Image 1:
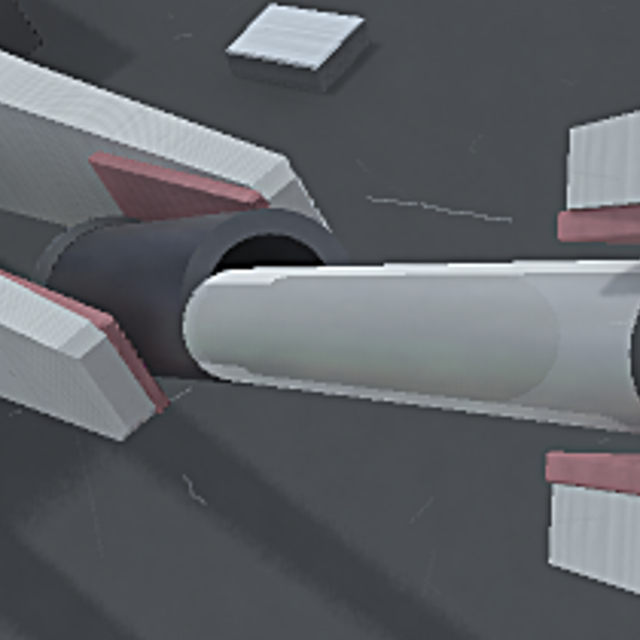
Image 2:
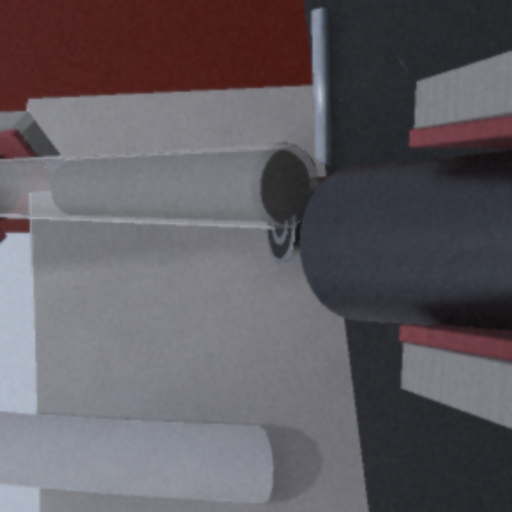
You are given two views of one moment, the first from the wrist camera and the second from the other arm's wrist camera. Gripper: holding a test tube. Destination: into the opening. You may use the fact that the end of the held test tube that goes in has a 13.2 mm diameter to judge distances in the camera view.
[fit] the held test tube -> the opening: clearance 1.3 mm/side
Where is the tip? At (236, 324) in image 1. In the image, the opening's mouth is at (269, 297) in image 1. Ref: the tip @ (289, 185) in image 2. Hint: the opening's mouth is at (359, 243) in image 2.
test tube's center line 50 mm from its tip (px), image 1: (501, 338)
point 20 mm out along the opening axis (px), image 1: (370, 296)
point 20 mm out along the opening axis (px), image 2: (245, 245)
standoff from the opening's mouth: 0.87 cm
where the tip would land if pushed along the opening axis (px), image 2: (343, 181)
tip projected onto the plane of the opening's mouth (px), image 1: (198, 324)

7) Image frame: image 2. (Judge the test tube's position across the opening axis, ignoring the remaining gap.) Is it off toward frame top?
Yes

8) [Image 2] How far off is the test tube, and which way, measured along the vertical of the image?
9.0 mm toward the top

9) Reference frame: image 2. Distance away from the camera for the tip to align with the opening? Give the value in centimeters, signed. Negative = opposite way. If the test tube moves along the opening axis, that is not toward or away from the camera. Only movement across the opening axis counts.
0.27

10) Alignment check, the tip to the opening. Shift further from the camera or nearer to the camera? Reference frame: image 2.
further

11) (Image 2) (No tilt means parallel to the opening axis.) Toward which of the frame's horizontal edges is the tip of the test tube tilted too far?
Toward the bottom edge

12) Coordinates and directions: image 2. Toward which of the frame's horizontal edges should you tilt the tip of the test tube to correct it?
Toward the top edge

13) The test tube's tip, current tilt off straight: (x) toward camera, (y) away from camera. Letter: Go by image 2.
y

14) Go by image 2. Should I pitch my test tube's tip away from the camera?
No.
